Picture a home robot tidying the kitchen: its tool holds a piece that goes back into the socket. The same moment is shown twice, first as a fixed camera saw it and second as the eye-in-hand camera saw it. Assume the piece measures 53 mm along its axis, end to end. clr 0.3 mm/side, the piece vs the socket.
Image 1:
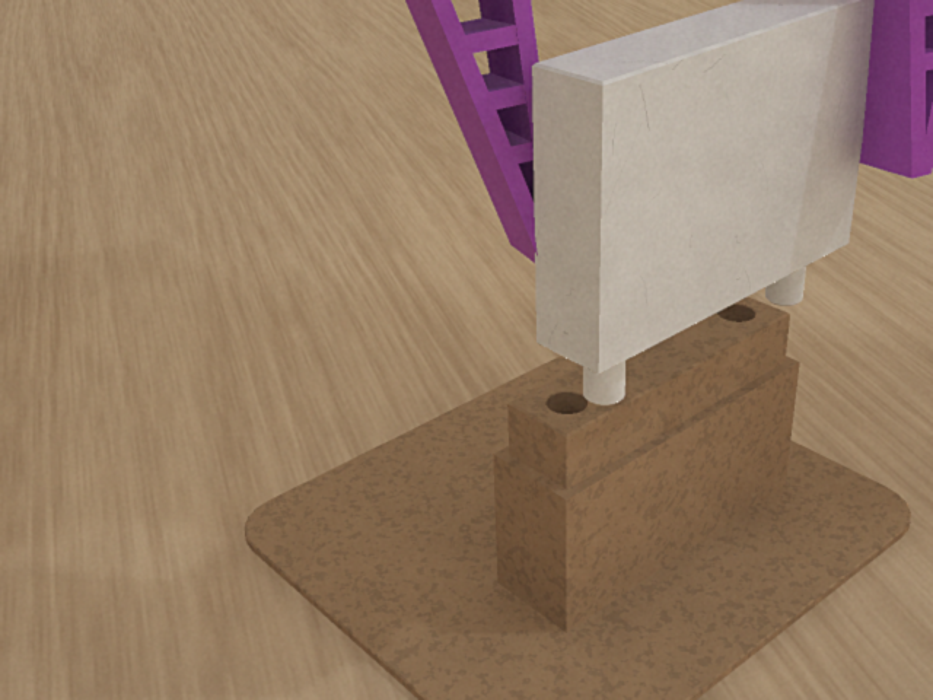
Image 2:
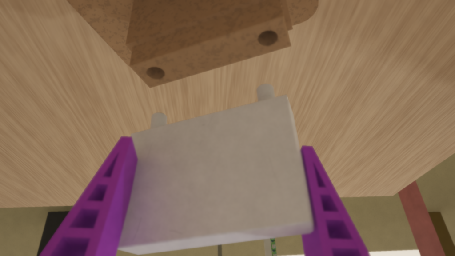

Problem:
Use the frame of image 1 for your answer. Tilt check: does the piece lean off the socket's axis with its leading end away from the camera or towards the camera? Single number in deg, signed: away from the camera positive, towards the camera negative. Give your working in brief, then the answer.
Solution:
Leading end at (699, 344)
50 mm back along its center line: (718, 47)
If it were straight, that would be at (719, 47)
The difference has a component of 0.1 px towards the camera
At about 1.91 px/mm, that's 0.1 / 1.91 = 0.1 mm
Its rear end leans asin(0.1 / 50) = 0° that way
=> 0

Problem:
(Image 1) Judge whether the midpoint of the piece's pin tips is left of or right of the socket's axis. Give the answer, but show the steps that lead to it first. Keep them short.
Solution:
Leading end at (699, 344), socket at (656, 354)
Gap along the axis ≈ 10.1 mm
Pushed straight in, it lands at (696, 396)
Its miss has a component of 41.4 px right
Scale that way ≈ 5.74 px/mm
Offset = 41.4 / 5.74 = 7.2 mm
=> Right

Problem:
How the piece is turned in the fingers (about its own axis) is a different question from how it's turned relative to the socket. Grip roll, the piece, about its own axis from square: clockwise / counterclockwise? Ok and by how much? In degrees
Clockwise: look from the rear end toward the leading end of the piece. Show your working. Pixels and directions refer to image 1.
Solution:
Across its leading end, its midline runs from (685, 338) to (714, 351)
Square in the fingers, that would run from (690, 336) to (708, 353)
So it's rolled about 23° counterclockwise
=> Counterclockwise, 23 degrees

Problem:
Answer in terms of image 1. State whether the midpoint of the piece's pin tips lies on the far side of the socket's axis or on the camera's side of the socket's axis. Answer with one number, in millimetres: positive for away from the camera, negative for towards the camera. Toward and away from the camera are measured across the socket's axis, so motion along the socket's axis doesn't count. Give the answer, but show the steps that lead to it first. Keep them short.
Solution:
Image 1: leading end at (699, 344), socket at (656, 354)
Image 2: leading end at (209, 102), socket at (208, 57)
Let g be the gap along the axis, d the offset away from image 1's camera, and s the offset to the right in image 1
s ≈ 7.2 mm
In image 1 it looks 2.0 mm out along the axis: 0.86 g + 0.5 d - 0.01 s = 2.0
In image 2 it looks 17.9 mm out along the axis: 0.7 g - 0.62 d + 0.34 s = 17.9
Solving: g = 10.2 mm, d = -13.4 mm
=> -13.4

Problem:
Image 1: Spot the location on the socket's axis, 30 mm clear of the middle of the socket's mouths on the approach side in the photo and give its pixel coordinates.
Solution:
(663, 201)

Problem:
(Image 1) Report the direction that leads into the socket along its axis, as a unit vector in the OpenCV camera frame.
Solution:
[0.04, 0.87, 0.50]

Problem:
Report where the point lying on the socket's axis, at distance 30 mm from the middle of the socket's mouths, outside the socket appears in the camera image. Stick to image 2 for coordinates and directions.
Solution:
(209, 123)

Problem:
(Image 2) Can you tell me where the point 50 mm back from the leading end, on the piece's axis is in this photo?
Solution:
(211, 229)

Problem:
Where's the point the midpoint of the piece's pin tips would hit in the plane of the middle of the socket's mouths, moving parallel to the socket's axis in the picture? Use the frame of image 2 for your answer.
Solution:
(209, 83)
